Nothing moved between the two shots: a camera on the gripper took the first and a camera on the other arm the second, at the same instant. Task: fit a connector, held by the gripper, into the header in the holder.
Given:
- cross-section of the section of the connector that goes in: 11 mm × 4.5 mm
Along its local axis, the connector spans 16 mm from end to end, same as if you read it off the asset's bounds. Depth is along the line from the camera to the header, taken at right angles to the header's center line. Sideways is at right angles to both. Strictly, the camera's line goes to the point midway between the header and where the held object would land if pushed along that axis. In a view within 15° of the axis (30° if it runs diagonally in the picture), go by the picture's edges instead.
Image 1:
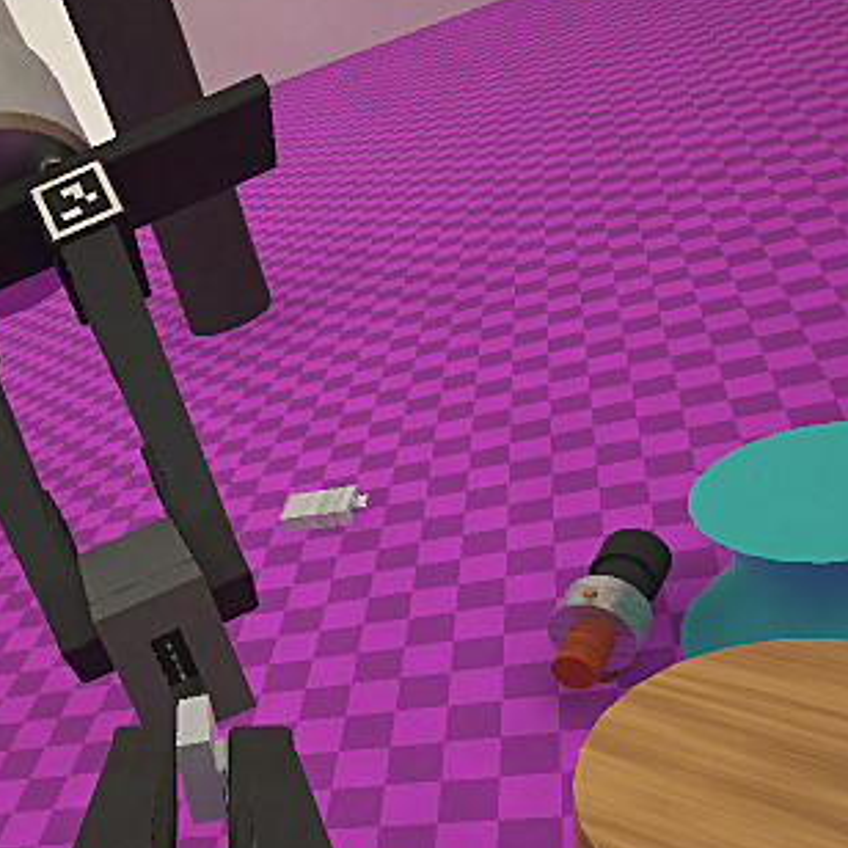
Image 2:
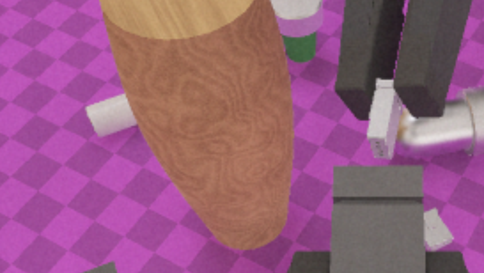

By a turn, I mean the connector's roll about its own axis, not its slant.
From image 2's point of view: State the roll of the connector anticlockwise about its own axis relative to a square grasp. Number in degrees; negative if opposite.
-13
